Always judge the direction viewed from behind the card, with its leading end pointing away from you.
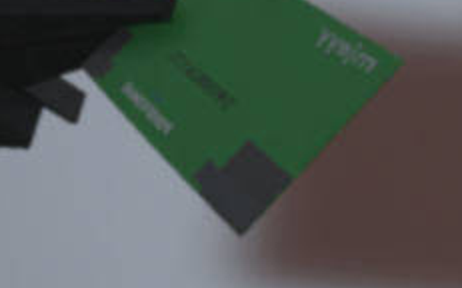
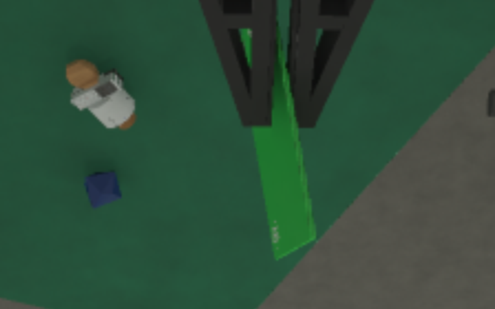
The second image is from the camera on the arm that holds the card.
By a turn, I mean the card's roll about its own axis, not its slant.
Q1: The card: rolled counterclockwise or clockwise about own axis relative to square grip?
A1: Counterclockwise
